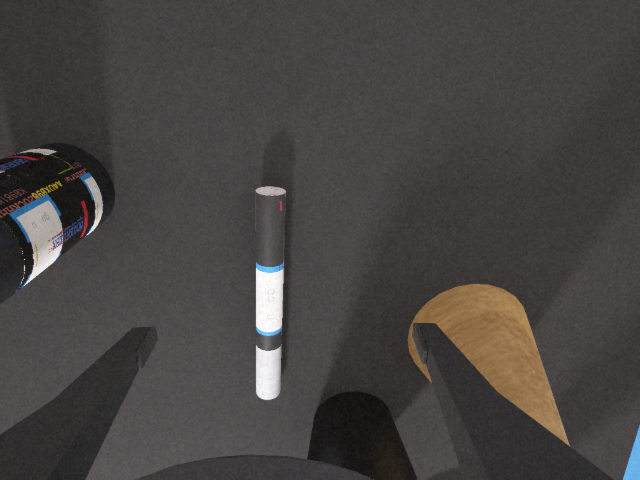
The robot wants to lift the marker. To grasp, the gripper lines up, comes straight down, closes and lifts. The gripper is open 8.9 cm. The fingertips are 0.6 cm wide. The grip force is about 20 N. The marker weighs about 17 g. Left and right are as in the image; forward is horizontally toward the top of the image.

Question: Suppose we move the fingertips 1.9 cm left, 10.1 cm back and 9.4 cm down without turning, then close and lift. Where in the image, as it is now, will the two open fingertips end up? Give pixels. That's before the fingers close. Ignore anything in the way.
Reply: [201, 369] and [336, 367]

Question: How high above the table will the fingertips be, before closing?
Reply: 0.6 cm

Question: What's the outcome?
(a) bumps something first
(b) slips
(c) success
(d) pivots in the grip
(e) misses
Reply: c

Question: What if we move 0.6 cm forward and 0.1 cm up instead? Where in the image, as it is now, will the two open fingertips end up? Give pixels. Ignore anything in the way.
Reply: [154, 320] and [414, 316]

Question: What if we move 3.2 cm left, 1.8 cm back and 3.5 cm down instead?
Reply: [117, 316] and [318, 314]

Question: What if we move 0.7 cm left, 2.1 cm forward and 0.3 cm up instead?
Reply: [121, 283] and [399, 280]

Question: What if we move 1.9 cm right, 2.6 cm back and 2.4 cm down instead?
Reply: [230, 346] and [437, 343]

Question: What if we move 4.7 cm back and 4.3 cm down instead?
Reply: [203, 356] and [383, 354]

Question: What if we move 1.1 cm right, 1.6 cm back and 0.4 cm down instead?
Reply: [196, 360] and [434, 356]

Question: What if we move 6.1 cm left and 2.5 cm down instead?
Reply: [24, 295] and [247, 292]

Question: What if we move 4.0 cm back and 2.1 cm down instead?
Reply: [188, 378] and [393, 375]
